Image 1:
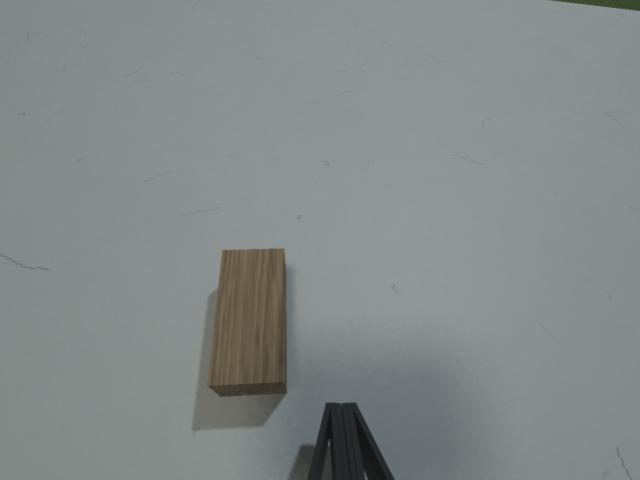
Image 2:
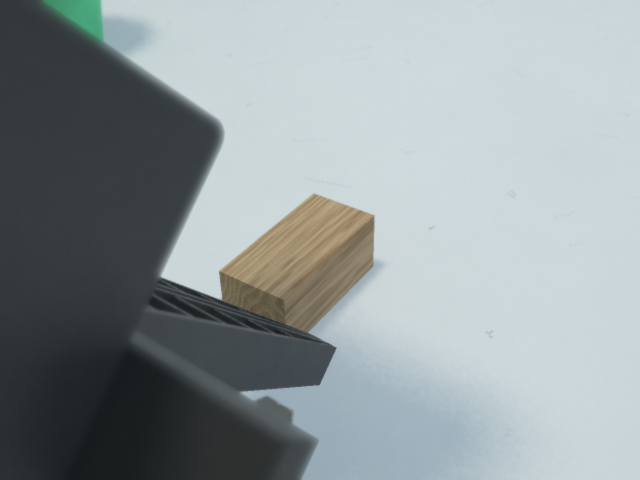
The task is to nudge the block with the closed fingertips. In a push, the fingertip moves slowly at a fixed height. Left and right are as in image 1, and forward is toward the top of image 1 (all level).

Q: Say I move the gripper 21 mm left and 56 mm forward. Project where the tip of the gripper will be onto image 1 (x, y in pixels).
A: [279, 252]

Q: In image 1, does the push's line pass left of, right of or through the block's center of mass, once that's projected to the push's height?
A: Right of it

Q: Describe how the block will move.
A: It slides, and turns counterclockwise by about 10° (seen from above).
